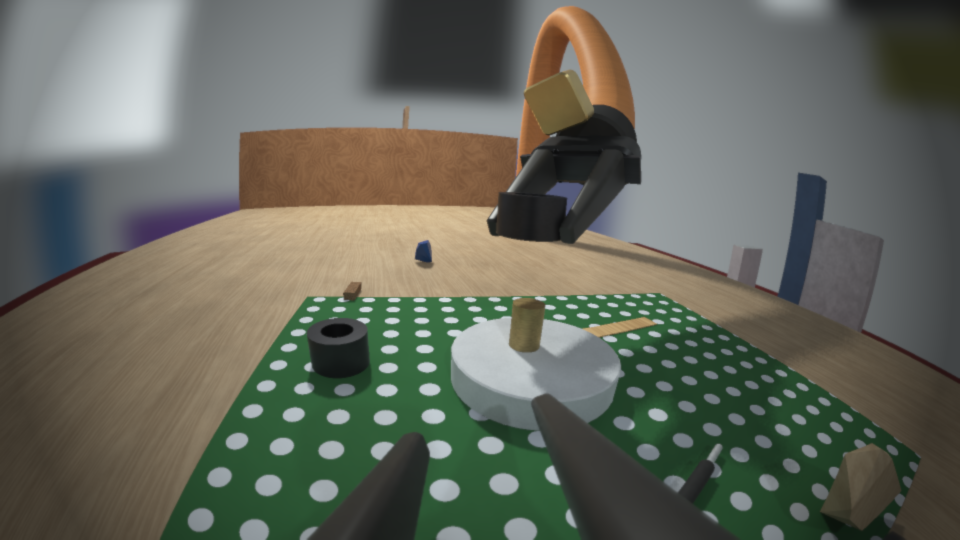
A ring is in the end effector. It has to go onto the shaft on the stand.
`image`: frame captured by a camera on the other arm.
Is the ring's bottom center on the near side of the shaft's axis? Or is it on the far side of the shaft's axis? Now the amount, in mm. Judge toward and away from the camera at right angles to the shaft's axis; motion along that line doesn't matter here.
far side, 5.8 mm
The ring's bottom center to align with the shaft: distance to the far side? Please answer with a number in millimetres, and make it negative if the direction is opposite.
-5.8
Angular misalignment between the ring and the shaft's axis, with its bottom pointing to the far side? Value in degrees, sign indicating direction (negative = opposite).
1
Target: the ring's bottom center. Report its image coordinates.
(529, 235)
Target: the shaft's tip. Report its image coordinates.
(529, 303)
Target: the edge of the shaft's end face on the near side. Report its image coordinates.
(528, 309)
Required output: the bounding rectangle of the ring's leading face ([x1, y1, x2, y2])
[496, 229, 563, 242]
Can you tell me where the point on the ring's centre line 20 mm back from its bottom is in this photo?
(532, 196)
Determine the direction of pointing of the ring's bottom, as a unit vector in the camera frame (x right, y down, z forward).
[-0.05, 0.96, 0.29]
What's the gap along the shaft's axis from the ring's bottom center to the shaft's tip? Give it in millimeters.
35.5 mm
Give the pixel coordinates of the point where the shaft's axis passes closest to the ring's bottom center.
(536, 237)
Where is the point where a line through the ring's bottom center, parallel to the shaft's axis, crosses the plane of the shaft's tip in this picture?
(523, 299)
